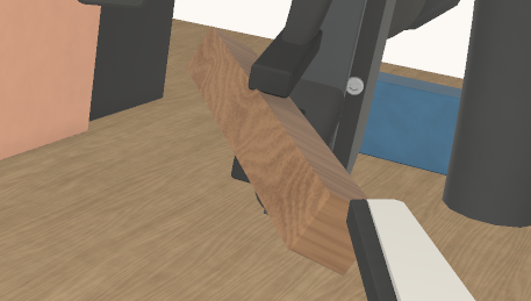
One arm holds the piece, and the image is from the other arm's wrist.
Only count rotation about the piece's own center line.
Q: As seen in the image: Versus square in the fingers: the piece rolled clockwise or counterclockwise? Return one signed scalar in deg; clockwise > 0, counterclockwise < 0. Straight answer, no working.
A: +24
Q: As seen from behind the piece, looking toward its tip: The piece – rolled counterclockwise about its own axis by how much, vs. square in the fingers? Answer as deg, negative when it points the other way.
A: +24
